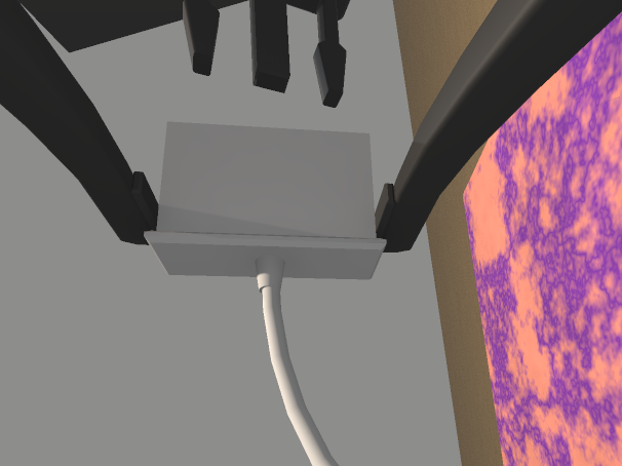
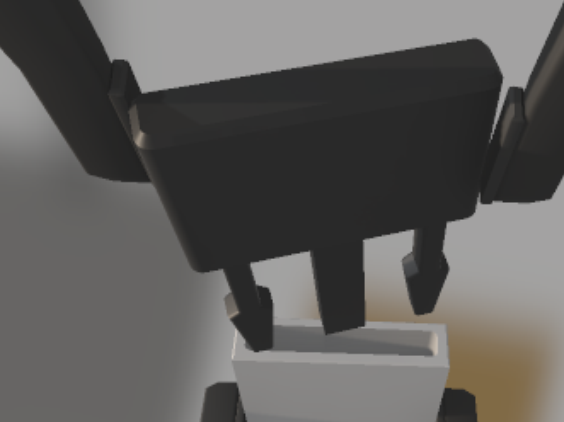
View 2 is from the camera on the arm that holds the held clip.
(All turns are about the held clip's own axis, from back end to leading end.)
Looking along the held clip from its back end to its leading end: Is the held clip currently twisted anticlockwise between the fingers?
Yes
